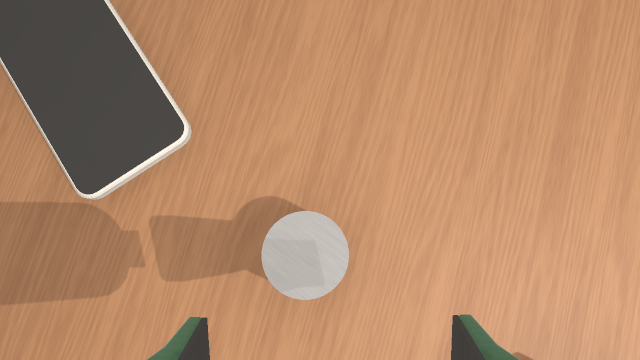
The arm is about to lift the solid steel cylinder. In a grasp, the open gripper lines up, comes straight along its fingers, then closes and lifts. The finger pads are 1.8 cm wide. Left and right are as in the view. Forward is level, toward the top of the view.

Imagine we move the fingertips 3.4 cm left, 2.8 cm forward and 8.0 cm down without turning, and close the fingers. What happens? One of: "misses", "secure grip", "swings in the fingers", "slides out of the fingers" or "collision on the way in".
collision on the way in

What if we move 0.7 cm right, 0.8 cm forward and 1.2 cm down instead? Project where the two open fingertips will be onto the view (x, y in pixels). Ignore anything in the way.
(240, 311) and (462, 309)

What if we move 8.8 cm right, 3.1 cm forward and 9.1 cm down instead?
(425, 249) and (570, 247)

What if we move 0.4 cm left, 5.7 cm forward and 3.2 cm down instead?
(226, 179) and (412, 177)

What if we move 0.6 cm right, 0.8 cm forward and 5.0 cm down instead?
(254, 302) and (431, 300)

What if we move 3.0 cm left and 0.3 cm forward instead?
(113, 333) and (352, 331)

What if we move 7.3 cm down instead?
(250, 313) and (408, 312)

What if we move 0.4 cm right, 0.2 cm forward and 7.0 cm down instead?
(257, 310) and (418, 309)
